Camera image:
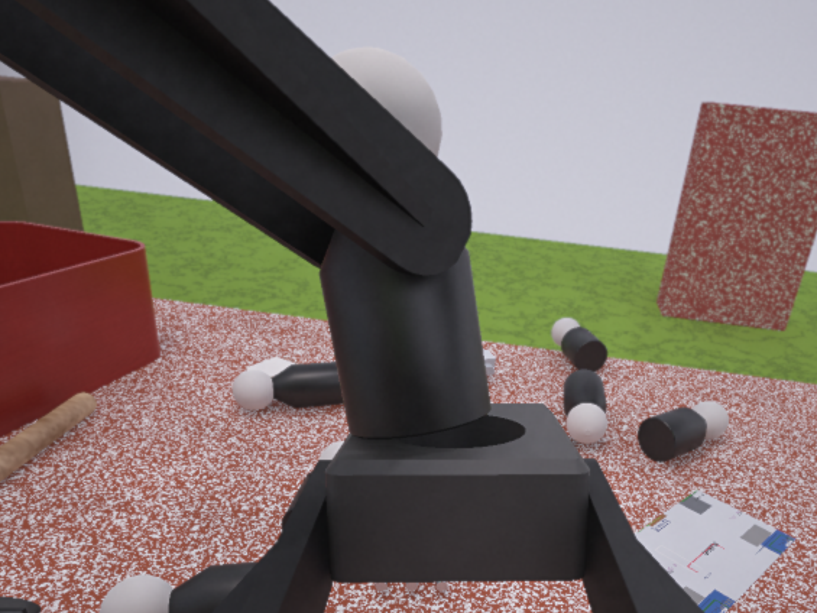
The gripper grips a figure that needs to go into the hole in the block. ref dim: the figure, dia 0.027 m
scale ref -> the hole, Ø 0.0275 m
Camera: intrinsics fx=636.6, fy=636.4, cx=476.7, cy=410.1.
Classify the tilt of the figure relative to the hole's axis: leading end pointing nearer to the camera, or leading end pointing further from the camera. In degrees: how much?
2 deg nearer

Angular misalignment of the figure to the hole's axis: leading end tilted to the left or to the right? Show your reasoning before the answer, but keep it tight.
Leading end at (421, 420)
50 mm back along its center line: (374, 141)
If it were straight, that would be at (416, 136)
The difference has a component of 43.1 px to the left
At about 5.84 px/mm, that's 43.1 / 5.84 = 7.4 mm
Its rear end leans asin(7.4 / 50) = 9° that way, so its leading end points to the right
Final answer: Right

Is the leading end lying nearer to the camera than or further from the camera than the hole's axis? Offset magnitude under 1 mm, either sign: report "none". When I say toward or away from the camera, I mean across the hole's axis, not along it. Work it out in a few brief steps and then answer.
Leading end at (421, 420), hole at (455, 429)
Gap along the axis ≈ 2.7 mm
Pushed straight in, it lands at (421, 434)
Its miss has a component of 4.7 px nearer to the camera
Scale that way ≈ 1.3 px/mm
Offset = 4.7 / 1.3 = 3.6 mm
Final answer: Nearer
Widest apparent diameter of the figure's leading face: 138 px
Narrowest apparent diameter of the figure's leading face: 27 px
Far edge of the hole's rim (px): (453, 413)
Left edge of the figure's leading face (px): (352, 430)
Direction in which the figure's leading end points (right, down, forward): [0.14, 0.97, 0.20]
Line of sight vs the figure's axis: 79 deg
